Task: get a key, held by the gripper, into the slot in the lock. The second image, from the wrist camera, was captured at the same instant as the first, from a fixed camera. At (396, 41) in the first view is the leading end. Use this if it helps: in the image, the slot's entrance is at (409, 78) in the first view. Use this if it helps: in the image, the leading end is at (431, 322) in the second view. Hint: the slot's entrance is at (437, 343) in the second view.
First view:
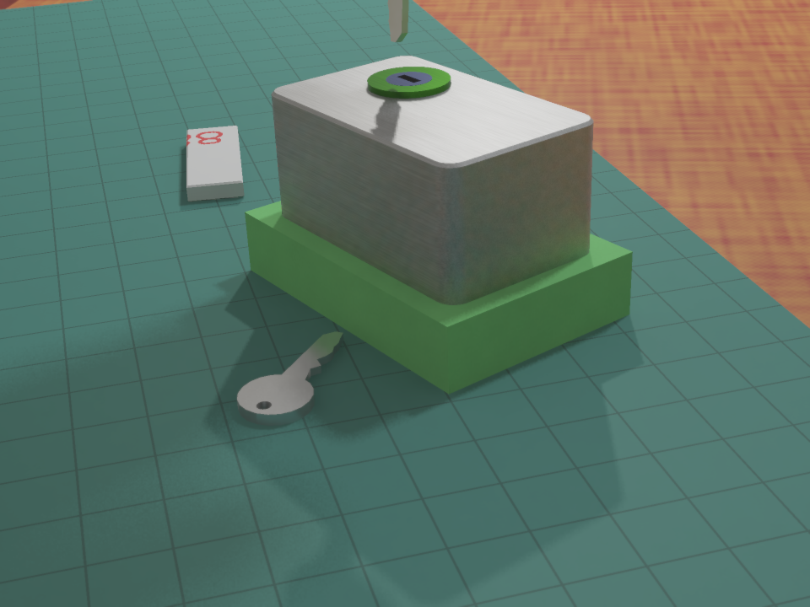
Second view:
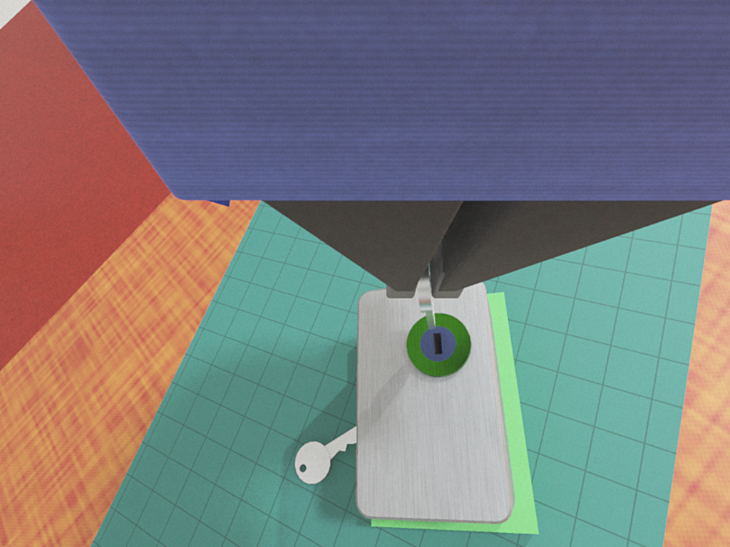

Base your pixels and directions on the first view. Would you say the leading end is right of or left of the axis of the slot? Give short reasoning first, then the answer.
Leading end at (396, 41), slot at (409, 78)
Gap along the axis ≈ 10.1 mm
Pushed straight in, it lands at (397, 74)
Its miss has a component of 11.2 px left
Scale that way ≈ 3.38 px/mm
Offset = 11.2 / 3.38 = 3.3 mm
So: Left
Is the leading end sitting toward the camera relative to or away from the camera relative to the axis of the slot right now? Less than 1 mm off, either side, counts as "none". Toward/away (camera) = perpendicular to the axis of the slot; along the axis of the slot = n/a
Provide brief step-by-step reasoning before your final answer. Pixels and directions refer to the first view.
The first view: leading end at (396, 41), slot at (409, 78)
The second view: leading end at (431, 322), slot at (437, 343)
Let g be the gap along the axis, d the offset away from the first view's camera, and s the offset to the right in the first view
s ≈ -3.3 mm
In the first view it looks 10.9 mm out along the axis: 0.95 g + 0.3 d = 10.9
In the second view it looks 2.9 mm across the axis (right is positive): 0.92 d + 0.38 s = 2.9
Solving: g = 10.0 mm, d = 4.5 mm
So: Away
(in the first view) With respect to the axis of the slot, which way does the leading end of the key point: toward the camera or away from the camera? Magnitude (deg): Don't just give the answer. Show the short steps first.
Leading end at (396, 41)
10 mm back along its center line: (397, 6)
If it were straight, that would be at (394, 7)
The difference has a component of 1.0 px away from the camera
At about 0.87 px/mm, that's 1.0 / 0.87 = 1.1 mm
Its upper end leans asin(1.1 / 10) = 6° that way, so its leading end points toward the camera
So: 6 degrees toward
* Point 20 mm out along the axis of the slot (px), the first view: (406, 11)
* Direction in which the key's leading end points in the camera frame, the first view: [-0.04, 0.94, 0.35]
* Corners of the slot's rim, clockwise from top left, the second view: (433, 333), (440, 332), (442, 354), (434, 354)
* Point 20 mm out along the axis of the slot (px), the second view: (427, 329)
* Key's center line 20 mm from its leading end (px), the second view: (428, 300)
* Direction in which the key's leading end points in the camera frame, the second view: [0.20, 0.45, 0.87]
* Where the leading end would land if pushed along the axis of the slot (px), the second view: (436, 329)
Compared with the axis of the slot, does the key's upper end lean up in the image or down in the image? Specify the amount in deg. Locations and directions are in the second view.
3 degrees up
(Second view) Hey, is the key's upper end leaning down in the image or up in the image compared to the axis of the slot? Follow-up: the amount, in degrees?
3 degrees up
